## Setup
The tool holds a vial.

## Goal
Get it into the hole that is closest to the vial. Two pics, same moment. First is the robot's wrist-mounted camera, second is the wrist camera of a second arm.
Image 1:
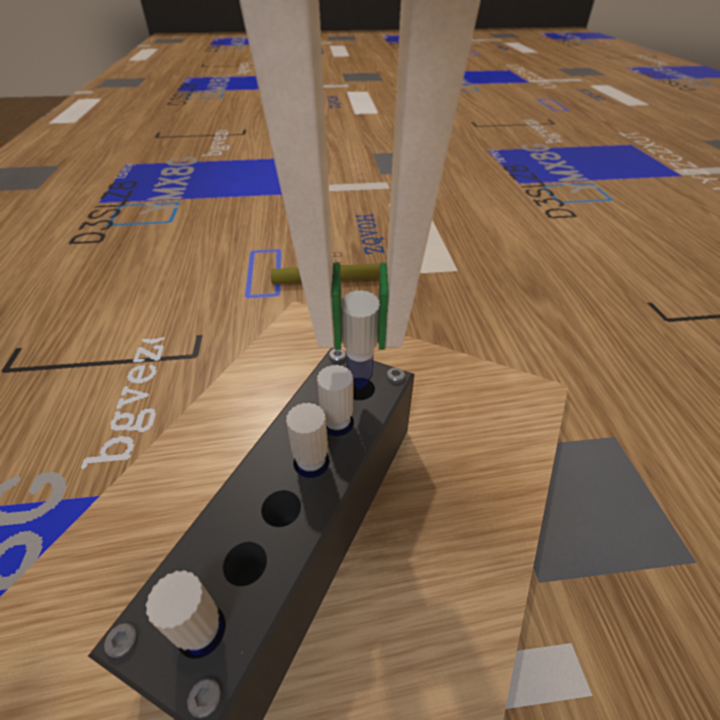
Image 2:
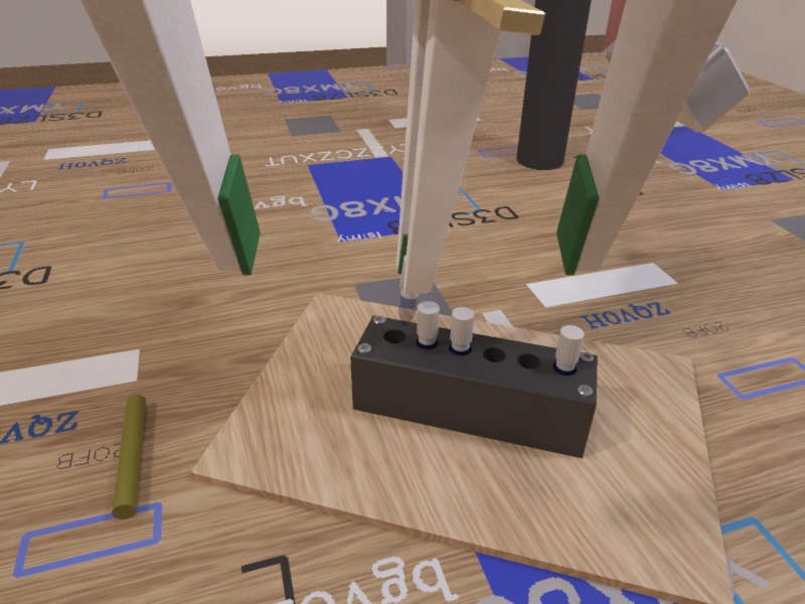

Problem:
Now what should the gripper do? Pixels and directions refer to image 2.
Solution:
Tilt the vial's back end 7° to the left, pivoting on its leading end. Move the vial 4.9 mm to the left and 1.0 mm toward the viewer. Then guide it straight in.
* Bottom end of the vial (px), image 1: [359, 386]
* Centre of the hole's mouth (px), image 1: [359, 388]
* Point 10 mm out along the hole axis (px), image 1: [359, 368]
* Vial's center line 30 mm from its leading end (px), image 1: [359, 323]
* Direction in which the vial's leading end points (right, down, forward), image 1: [0.00, 0.63, 0.78]
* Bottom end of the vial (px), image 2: [404, 324]
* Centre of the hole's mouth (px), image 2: [394, 336]
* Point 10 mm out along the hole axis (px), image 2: [394, 320]
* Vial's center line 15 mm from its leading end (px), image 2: [408, 299]
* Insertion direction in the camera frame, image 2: [-0.02, 0.83, 0.56]
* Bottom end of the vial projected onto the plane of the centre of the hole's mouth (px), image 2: [404, 335]
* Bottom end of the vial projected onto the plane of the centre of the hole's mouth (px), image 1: [359, 399]
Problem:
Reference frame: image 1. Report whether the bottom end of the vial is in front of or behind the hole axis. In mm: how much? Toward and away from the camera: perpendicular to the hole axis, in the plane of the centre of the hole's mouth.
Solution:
In front, 5.0 mm
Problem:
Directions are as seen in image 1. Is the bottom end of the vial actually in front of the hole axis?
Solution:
Yes
